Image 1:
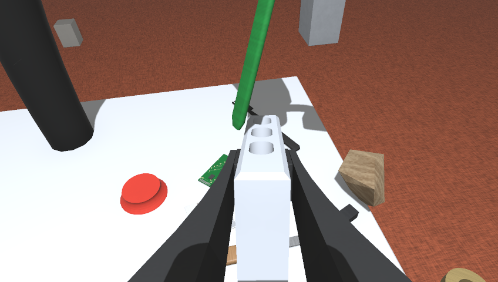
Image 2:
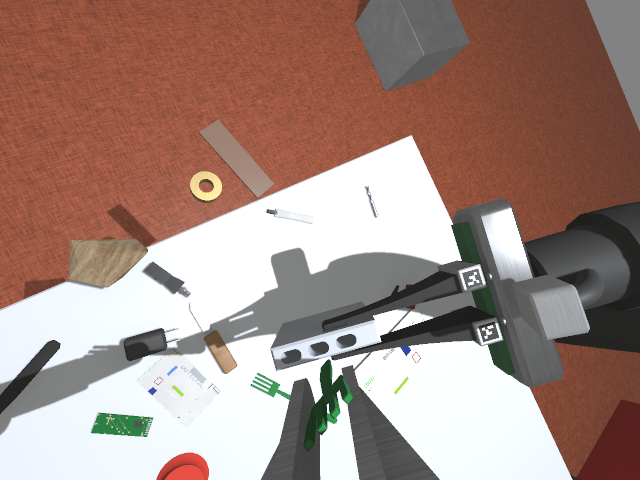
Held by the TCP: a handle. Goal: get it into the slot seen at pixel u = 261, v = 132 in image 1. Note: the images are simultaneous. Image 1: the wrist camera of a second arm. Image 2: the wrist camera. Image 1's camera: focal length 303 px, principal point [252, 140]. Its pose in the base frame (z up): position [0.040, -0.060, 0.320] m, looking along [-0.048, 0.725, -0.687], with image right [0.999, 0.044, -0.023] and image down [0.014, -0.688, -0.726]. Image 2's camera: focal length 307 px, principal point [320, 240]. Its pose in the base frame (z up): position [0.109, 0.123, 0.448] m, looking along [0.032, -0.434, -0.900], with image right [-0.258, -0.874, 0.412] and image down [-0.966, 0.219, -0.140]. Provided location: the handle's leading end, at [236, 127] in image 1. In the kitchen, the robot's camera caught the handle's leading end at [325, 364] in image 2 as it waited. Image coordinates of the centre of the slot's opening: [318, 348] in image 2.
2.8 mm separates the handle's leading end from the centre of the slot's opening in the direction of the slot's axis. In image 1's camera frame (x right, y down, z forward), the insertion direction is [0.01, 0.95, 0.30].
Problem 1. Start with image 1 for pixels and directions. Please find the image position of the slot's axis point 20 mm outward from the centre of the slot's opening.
[261, 87]
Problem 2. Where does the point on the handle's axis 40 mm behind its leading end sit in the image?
[258, 35]
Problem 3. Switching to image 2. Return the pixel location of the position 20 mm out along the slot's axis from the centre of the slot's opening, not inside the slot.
[318, 358]
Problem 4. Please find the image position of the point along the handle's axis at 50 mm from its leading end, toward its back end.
[326, 373]
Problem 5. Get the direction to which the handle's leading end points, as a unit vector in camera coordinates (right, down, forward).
[0.01, 0.28, 0.96]
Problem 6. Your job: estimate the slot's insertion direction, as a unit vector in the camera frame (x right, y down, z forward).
[0.01, 0.02, 1.00]
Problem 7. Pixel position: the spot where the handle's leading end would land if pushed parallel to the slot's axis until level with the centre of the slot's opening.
[325, 362]
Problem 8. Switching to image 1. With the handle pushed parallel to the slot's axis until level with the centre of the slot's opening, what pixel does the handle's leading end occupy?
[236, 133]
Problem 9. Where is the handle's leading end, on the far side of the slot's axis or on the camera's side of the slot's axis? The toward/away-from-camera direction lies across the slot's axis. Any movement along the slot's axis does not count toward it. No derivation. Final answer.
Camera's side
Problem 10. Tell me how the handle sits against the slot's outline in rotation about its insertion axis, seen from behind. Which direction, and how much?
Counterclockwise, 31 degrees
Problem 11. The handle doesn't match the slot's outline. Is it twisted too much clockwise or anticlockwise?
anticlockwise
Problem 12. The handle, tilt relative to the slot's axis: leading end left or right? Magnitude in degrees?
Left, 15°
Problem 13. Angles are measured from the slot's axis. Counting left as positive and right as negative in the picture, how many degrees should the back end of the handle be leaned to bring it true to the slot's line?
15°
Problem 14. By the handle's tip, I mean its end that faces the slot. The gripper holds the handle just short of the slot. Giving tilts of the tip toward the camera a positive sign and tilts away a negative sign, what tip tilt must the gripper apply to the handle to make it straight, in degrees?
+5°
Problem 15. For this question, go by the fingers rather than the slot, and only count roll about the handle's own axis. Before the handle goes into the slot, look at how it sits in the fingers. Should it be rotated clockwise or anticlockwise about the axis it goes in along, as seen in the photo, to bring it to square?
It should be rotated clockwise.
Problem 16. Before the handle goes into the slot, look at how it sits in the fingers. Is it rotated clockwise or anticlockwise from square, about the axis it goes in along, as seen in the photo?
It's rotated anticlockwise from square.
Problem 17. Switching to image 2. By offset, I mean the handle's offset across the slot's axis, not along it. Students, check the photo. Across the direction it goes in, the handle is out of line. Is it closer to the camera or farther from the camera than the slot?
Farther
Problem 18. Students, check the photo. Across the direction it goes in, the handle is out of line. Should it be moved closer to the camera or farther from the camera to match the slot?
Closer
